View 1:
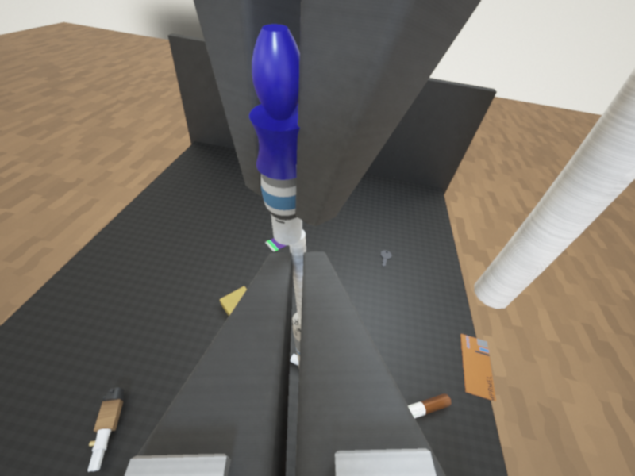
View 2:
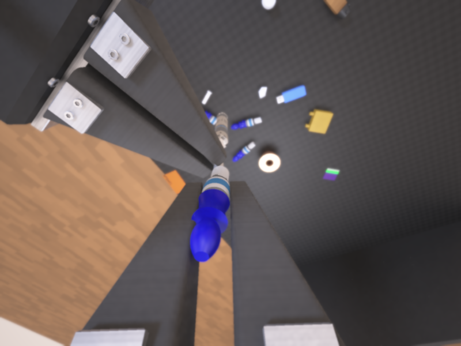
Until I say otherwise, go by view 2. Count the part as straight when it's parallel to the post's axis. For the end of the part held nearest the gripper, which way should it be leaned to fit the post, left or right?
right
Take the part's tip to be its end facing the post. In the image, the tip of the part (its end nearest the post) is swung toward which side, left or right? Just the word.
right
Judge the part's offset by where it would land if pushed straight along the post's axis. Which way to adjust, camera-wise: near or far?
Far.
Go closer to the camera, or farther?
Farther.
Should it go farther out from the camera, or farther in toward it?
Farther out from the camera, 3 mm.
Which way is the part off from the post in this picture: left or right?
right
